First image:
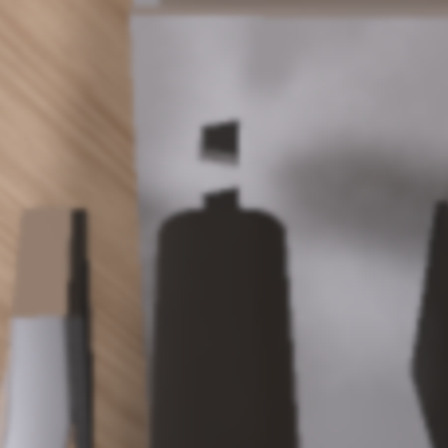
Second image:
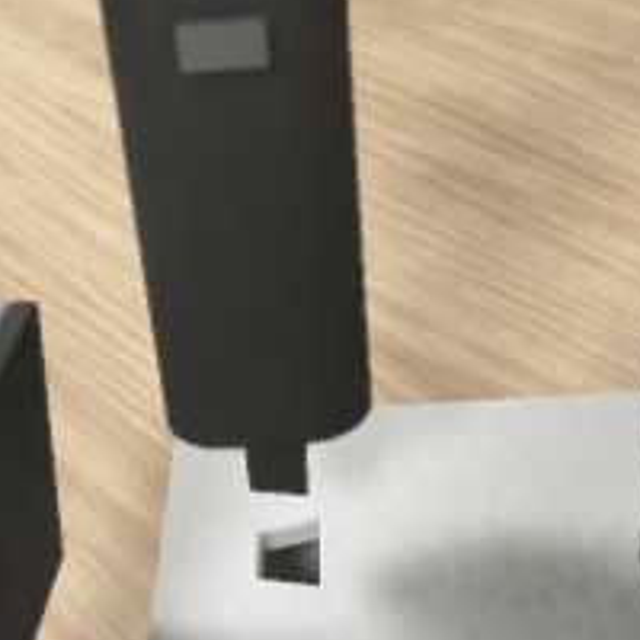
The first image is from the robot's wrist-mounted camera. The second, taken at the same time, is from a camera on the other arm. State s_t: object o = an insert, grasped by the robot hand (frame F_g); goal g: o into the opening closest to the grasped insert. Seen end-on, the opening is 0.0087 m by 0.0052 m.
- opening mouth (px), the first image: x=221, y=144
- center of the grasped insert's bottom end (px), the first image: x=221, y=207
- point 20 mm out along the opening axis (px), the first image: x=222, y=250
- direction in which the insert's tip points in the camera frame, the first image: [0.01, -0.70, 0.71]
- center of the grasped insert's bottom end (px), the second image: x=279, y=469
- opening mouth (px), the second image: x=289, y=551
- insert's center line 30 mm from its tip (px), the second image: x=243, y=143
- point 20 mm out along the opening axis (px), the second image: x=269, y=366
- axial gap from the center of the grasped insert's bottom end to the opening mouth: 10.7 mm
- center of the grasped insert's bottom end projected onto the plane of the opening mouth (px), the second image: x=289, y=564
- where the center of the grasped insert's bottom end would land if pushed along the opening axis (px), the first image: x=220, y=152

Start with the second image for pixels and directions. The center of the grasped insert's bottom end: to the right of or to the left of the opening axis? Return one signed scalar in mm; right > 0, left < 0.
-0.1

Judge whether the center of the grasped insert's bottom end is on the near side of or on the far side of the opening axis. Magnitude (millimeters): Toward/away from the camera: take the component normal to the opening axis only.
near side, 1.6 mm

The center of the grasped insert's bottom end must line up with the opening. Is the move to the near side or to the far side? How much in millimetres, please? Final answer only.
far side, 1.6 mm

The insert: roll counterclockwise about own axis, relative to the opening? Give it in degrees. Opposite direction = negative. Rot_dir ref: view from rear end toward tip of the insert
1

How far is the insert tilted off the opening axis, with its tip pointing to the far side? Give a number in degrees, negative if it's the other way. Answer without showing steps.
0

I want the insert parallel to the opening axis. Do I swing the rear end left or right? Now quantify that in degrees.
0 degrees
